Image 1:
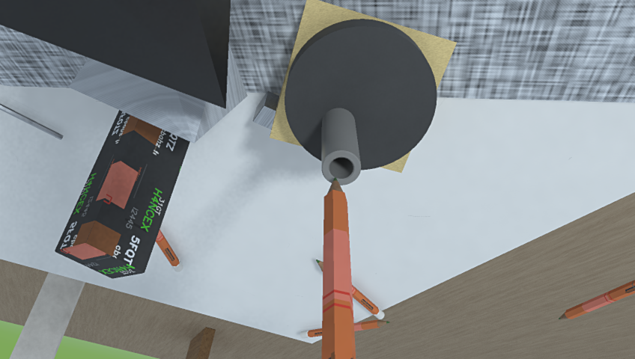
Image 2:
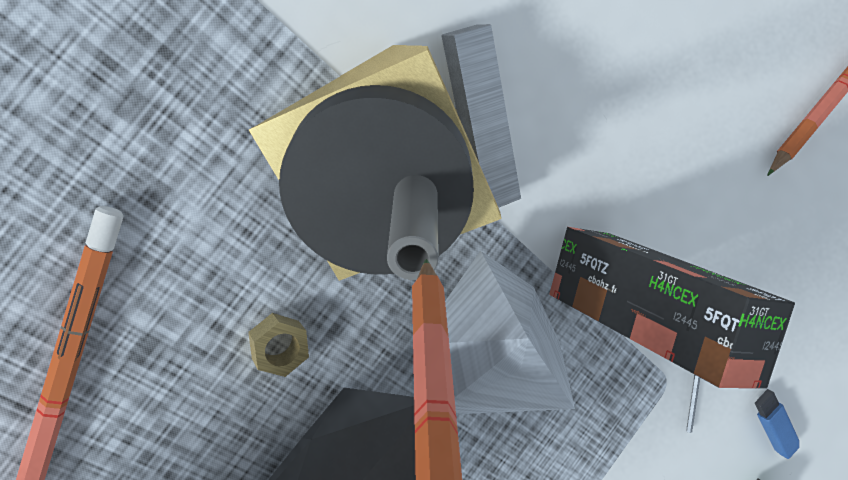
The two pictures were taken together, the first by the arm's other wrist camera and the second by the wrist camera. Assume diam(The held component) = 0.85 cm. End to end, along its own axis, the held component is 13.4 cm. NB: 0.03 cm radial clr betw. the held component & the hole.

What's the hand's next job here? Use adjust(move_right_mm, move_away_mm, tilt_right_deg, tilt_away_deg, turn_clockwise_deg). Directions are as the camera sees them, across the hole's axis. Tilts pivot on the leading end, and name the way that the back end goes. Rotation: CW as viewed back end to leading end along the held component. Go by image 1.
adjust(2.4, -3.2, 1, -2, 0)
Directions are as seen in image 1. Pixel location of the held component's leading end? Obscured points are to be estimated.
[335, 178]
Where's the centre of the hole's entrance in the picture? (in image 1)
[341, 168]
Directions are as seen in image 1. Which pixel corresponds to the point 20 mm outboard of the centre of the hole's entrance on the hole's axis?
[343, 196]
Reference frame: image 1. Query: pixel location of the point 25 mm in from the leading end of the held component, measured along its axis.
[336, 218]
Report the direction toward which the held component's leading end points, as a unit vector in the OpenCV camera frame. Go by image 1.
[0.02, -0.52, 0.85]
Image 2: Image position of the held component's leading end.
[426, 260]
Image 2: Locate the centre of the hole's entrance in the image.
[412, 259]
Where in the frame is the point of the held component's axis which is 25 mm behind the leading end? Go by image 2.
[429, 310]
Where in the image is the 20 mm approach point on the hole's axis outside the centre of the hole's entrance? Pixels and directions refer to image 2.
[410, 298]
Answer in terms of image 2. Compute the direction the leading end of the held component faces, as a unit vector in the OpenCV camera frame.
[-0.03, -0.47, 0.88]
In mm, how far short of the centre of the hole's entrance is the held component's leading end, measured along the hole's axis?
1.4 mm
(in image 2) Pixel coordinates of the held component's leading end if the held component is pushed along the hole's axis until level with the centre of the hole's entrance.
[426, 257]
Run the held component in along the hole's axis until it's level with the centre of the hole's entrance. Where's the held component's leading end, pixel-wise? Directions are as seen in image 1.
[335, 176]
